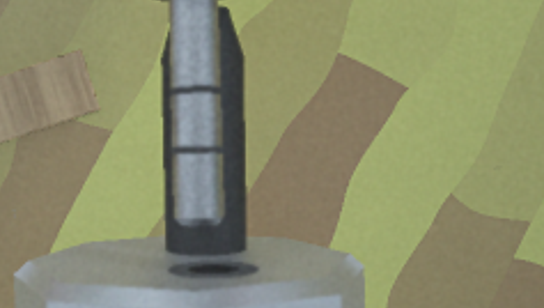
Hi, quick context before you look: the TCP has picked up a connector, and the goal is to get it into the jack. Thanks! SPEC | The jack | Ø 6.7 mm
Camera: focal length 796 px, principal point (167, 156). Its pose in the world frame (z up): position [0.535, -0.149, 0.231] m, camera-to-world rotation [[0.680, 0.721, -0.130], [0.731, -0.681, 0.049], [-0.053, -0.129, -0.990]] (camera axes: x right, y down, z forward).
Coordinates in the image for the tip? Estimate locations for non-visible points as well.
(199, 224)

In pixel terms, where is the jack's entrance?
(213, 269)

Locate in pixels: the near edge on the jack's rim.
(213, 274)

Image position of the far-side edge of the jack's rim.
(212, 264)

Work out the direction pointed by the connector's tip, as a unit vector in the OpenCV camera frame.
[0.03, 1.00, -0.03]

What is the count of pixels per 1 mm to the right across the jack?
7.7

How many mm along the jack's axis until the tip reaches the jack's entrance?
6 mm

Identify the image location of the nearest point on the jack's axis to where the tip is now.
(212, 223)

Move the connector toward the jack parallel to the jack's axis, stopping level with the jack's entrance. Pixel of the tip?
(200, 271)

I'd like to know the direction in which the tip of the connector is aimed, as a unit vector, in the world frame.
[0.74, -0.66, -0.10]

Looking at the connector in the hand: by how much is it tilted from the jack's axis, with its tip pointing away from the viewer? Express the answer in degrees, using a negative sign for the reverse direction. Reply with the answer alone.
-4

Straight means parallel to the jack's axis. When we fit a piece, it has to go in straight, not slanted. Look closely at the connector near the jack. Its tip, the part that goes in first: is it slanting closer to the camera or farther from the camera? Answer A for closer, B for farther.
A

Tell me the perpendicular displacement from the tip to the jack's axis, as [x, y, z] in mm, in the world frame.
[0.9, 1.4, -1.3]

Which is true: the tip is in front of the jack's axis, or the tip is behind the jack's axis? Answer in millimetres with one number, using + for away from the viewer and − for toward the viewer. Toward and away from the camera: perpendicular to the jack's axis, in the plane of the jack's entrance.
-1
